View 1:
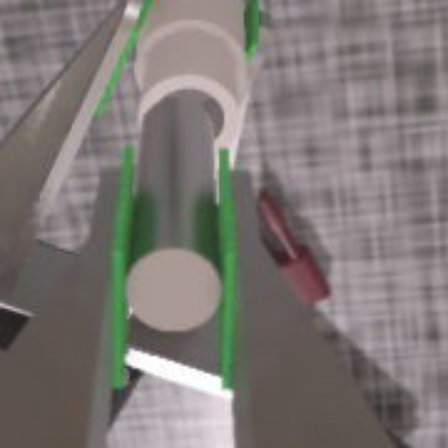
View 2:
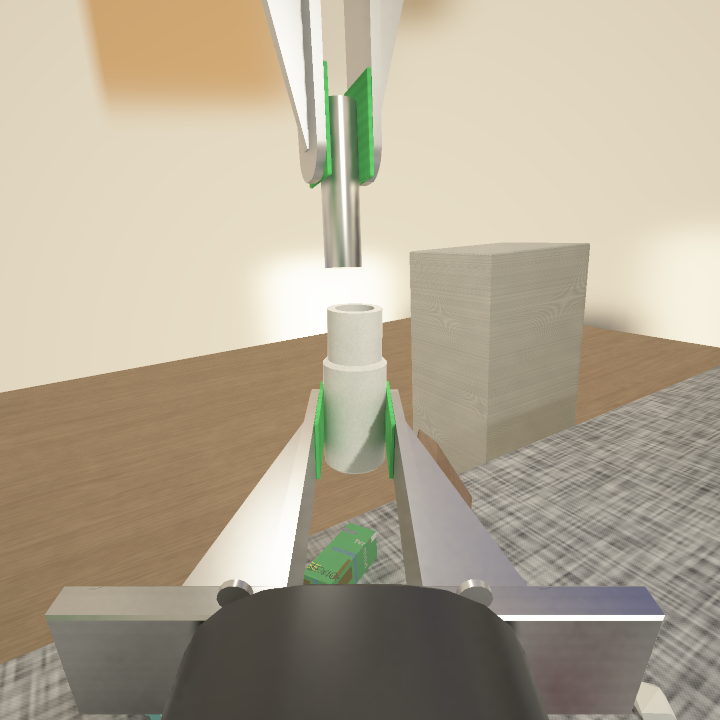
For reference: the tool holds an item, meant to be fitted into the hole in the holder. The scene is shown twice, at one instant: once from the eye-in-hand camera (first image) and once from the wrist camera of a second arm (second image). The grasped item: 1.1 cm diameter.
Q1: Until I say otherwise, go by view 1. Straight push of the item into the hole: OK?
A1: No. Swing the item's rear end 8° farther from the camera, pivoting on its tip. Shift the item 2 mm right and 5 mm farther from the camera. Then guide it straight in.
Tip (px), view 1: (176, 130)
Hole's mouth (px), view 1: (188, 119)
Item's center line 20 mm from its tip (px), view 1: (175, 191)
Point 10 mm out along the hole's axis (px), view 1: (187, 153)
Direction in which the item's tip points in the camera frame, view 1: [0.00, -0.38, 0.93]
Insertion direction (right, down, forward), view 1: [0.02, -0.51, 0.86]
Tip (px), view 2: (343, 267)
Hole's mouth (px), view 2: (354, 307)
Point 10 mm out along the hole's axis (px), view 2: (354, 273)
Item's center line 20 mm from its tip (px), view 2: (340, 196)
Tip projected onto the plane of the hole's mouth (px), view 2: (343, 305)
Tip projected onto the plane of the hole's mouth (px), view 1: (178, 93)
